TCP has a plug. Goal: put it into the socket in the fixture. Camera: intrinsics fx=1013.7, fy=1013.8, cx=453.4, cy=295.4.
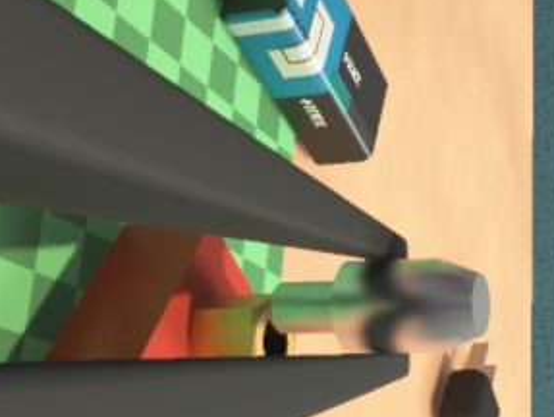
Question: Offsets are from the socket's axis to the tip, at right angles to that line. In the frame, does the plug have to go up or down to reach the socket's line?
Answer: It has to go down in the frame.
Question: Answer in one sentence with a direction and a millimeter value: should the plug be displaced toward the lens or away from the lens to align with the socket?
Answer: It should be displaced 3 mm away from the lens.
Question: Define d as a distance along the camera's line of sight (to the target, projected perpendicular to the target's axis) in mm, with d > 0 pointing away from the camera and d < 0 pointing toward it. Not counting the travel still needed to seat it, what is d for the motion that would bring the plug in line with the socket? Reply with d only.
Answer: 3
